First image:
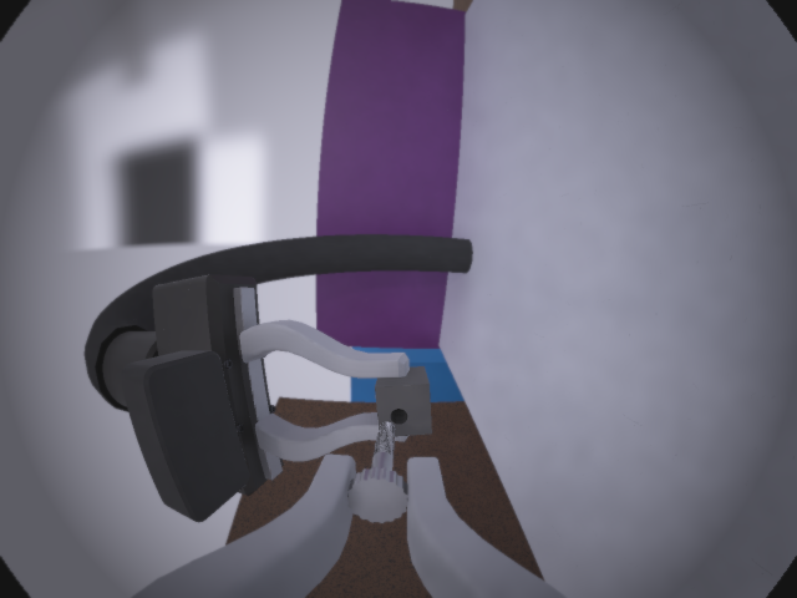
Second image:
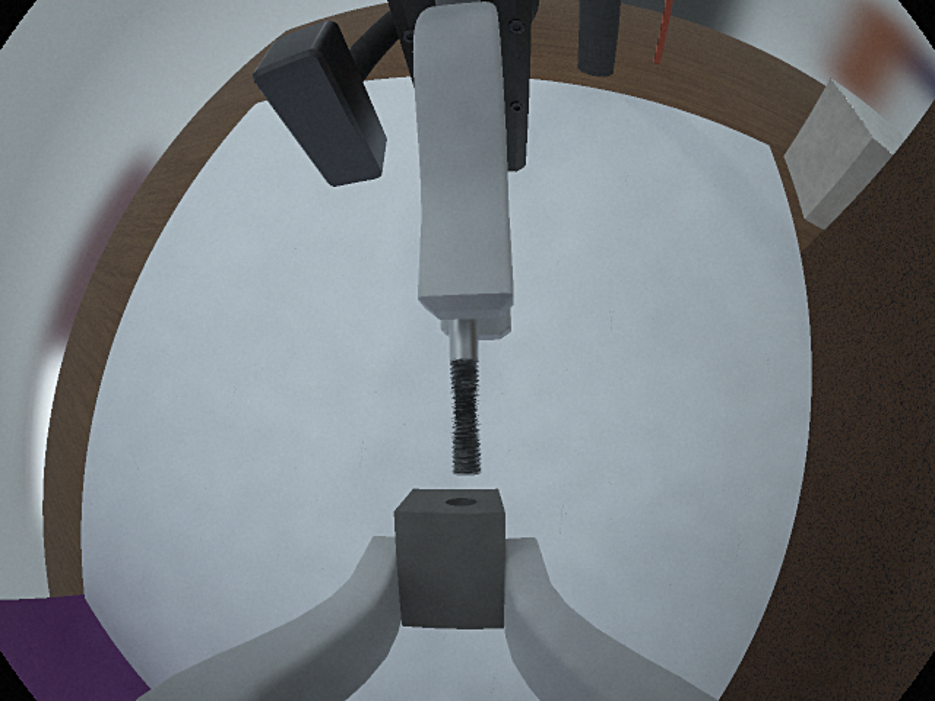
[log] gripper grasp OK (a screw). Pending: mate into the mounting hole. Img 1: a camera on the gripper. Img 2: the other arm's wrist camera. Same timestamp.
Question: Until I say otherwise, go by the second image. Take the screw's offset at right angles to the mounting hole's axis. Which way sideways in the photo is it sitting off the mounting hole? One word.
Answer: right

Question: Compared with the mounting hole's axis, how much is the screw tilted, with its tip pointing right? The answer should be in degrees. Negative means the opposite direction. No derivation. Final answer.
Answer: 1

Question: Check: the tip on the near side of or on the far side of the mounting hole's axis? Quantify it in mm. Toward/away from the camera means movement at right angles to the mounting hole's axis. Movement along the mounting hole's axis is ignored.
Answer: 4.4 mm to the near side

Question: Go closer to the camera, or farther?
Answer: Farther.

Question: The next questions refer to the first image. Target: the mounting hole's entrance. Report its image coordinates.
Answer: (399, 416)

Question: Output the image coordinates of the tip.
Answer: (386, 428)

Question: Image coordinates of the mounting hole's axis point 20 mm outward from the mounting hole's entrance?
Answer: (398, 441)

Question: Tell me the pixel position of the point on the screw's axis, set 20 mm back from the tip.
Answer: (383, 456)

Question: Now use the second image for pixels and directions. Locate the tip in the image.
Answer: (467, 473)

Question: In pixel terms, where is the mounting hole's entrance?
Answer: (461, 501)

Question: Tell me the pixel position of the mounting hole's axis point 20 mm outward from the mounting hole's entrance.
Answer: (459, 408)

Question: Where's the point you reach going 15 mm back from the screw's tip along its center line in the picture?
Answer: (465, 397)

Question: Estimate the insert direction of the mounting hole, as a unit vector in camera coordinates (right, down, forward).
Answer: [0.01, 0.98, -0.17]

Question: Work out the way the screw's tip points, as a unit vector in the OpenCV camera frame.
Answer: [0.03, 0.98, -0.17]

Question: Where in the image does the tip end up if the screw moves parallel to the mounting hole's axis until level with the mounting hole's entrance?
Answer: (467, 507)

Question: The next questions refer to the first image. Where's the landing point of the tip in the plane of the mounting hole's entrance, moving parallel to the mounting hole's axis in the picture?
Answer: (387, 420)

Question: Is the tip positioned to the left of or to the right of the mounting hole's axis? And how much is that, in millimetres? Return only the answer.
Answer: 4.1 mm left

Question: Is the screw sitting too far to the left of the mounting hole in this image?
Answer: Yes
